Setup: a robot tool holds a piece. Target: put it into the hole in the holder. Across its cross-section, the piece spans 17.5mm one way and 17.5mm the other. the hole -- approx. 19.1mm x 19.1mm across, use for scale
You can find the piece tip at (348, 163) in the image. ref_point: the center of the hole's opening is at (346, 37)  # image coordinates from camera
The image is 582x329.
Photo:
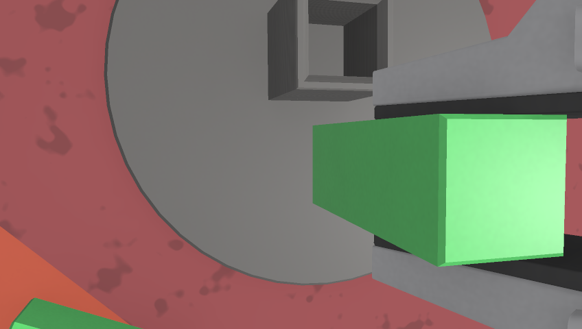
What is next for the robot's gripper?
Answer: Swing the piece's tail end 3 degrees away from the camera, pivoting on its tip. Shift the piece 29.7 mm up in the image and 11.4 mm away from the camera. Then guide it straight in.
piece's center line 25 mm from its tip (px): (399, 171)
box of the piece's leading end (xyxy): [314, 128, 380, 200]
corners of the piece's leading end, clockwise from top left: (314, 128), (380, 128), (380, 197), (314, 200)
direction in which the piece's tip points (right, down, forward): [-0.24, -0.04, 0.97]
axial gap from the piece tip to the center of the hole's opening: 10.1 mm
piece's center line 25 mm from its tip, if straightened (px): (405, 170)
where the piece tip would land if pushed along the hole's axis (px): (332, 161)
